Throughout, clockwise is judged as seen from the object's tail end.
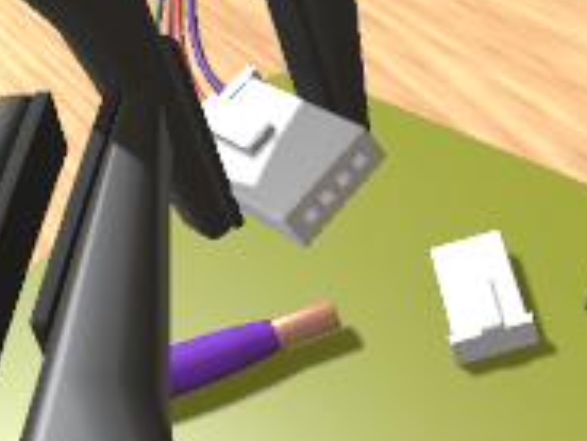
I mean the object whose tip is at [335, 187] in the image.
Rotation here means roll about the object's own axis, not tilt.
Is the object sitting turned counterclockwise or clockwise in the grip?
Clockwise
